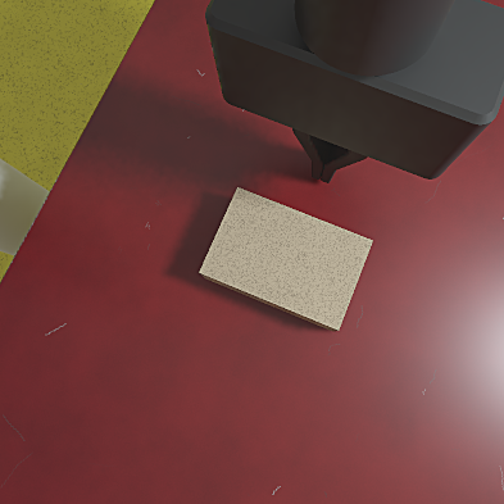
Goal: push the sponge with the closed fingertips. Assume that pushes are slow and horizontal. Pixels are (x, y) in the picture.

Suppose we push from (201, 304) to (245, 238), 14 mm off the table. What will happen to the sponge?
It slides, and turns clockwise by about 35° (seen from above).
